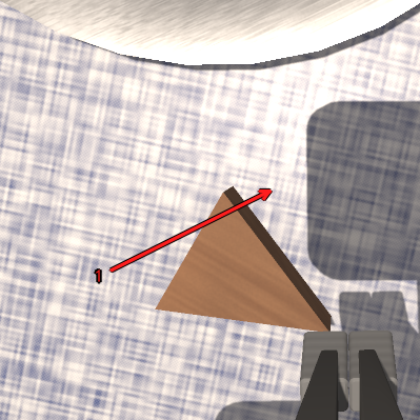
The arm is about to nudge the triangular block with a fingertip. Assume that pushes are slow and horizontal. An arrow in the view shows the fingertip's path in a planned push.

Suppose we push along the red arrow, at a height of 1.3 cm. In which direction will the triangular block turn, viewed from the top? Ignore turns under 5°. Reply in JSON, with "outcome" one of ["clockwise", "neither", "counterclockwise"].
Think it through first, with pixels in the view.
The push goes from (111, 270) to (269, 191).
In the view, it goes mostly right.
The center of mass is at (240, 271).
The push's line passes above the center of mass.
Pushing right, above the center of mass, turns it clockwise.
Answer: {"outcome": "clockwise"}
